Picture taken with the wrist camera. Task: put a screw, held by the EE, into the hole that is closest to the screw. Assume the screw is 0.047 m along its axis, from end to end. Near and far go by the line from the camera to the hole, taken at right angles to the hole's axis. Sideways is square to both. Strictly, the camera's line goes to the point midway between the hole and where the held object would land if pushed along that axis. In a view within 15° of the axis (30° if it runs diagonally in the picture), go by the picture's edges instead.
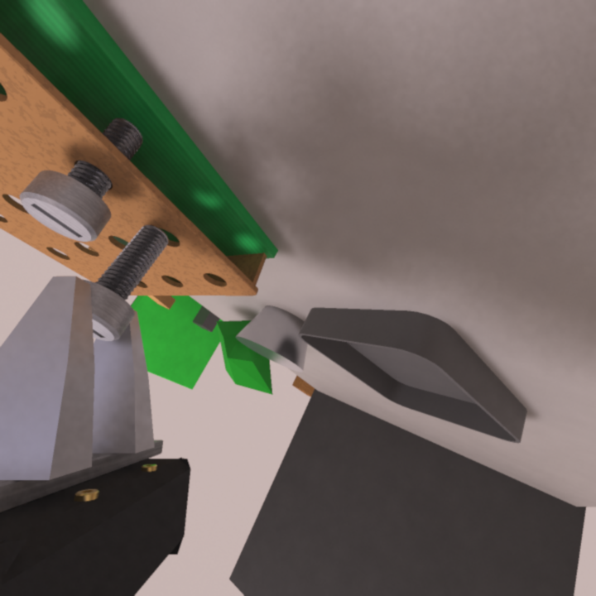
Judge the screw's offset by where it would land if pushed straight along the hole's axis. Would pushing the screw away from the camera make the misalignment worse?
No

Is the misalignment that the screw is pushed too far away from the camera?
No

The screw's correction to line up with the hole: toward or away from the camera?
Away

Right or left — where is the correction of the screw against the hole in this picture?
Right

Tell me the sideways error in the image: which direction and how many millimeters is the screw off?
Left, 4 mm

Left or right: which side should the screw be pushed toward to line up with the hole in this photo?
right

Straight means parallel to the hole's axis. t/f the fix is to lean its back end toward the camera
false

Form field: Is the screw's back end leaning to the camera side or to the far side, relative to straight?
The back end leans 8° to the camera side.

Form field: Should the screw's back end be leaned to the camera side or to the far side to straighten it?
The back end should be leaned 8° to the far side.

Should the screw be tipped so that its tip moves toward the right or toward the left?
Its tip should move toward the left.
